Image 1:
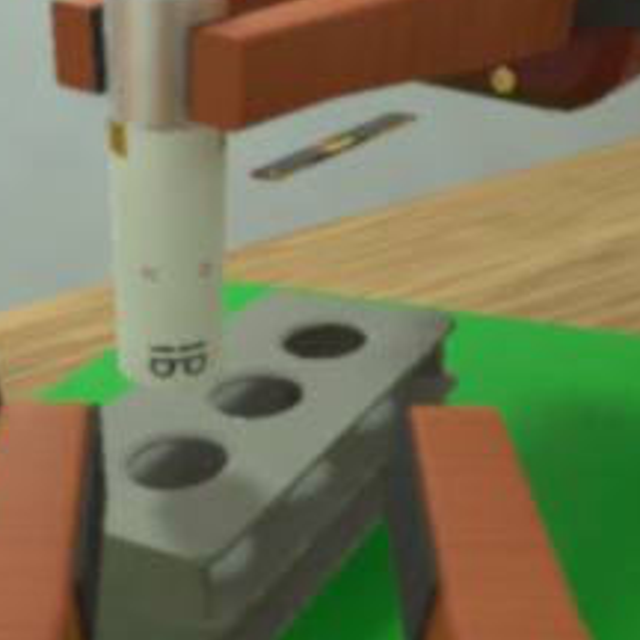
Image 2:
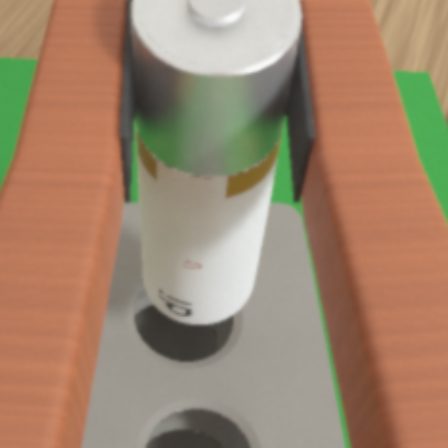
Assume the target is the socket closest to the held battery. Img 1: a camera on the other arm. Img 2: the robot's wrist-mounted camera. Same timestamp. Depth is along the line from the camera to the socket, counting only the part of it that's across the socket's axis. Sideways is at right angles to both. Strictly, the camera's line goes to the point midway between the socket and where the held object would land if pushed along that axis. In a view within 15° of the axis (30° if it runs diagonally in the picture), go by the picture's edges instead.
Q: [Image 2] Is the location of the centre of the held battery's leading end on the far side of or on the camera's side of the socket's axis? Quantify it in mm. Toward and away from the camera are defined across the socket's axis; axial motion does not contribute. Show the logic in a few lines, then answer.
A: Image 2: bottom at (198, 275), socket at (184, 314)
Image 1: bottom at (171, 363), socket at (176, 458)
Let g be the gap along the axis, d the offset away from image 2's camera, and s the offset to the right in image 2
s ≈ -0.6 mm
In image 2 it looks 6.9 mm out along the axis: 0.43 g + 0.9 d = 6.9
In image 1 it looks 16.4 mm out along the axis: 0.87 g - 0.19 d + 0.46 s = 16.4
Solving: g = 18.9 mm, d = -1.4 mm
So: Camera's side, 1.4 mm

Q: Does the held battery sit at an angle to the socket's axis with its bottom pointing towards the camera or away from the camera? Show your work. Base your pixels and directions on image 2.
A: Bottom at (198, 275)
50 mm back along its center line: (211, 92)
If it were straight, that would be at (276, 94)
The difference has a component of 20.0 px towards the camera
At about 6.33 px/mm, that's 20.0 / 6.33 = 3.2 mm
Its tail end leans asin(3.2 / 50) = 4° that way, so its bottom points away from the camera
So: Away

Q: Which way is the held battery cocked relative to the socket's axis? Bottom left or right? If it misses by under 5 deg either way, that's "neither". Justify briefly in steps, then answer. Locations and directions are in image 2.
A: Bottom at (198, 275)
50 mm back along its center line: (211, 92)
If it were straight, that would be at (276, 94)
The difference has a component of 60.0 px left
At about 8.32 px/mm, that's 60.0 / 8.32 = 7.2 mm
Its tail end leans asin(7.2 / 50) = 8° that way, so its bottom points right
So: Right
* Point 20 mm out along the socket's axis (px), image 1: (161, 359)
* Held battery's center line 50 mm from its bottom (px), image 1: (167, 81)
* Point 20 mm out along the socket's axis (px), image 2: (206, 267)
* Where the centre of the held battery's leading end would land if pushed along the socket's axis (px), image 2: (179, 319)
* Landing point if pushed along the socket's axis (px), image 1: (185, 457)
